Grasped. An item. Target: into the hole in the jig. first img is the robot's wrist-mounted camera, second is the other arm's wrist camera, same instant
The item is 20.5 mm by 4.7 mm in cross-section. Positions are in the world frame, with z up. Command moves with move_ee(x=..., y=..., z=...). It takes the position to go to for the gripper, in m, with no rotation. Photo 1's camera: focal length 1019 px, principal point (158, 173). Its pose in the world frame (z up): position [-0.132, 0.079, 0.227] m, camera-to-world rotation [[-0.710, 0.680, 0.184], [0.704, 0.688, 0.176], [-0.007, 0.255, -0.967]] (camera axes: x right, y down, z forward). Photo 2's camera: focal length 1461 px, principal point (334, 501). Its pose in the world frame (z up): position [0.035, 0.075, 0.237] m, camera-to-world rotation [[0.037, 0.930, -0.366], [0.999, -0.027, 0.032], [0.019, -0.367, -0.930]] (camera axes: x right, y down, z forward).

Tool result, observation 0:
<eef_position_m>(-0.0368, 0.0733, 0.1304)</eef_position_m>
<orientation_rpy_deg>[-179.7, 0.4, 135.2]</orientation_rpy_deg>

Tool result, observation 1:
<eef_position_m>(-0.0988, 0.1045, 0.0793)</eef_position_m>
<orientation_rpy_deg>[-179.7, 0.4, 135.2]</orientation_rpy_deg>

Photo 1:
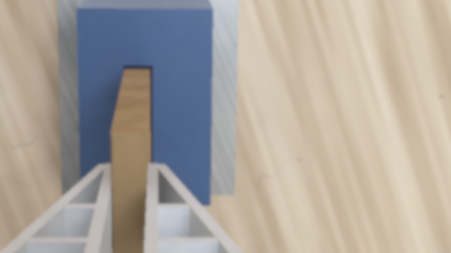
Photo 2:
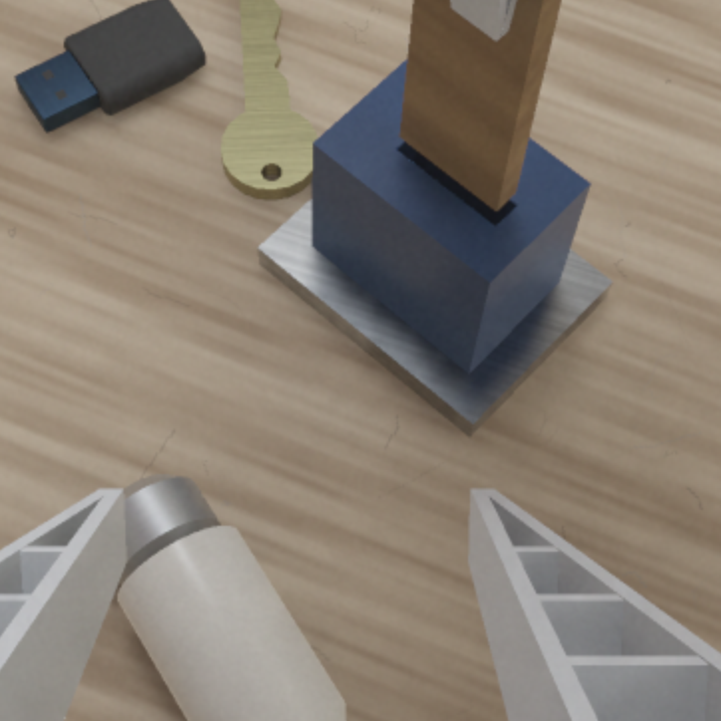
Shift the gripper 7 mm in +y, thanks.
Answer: move_ee(x=-0.0988, y=0.1115, z=0.0793)
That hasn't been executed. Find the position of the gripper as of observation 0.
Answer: (-0.0368, 0.0733, 0.1304)
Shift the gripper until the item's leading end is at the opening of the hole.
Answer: move_ee(x=-0.0986, y=0.1047, z=0.0765)
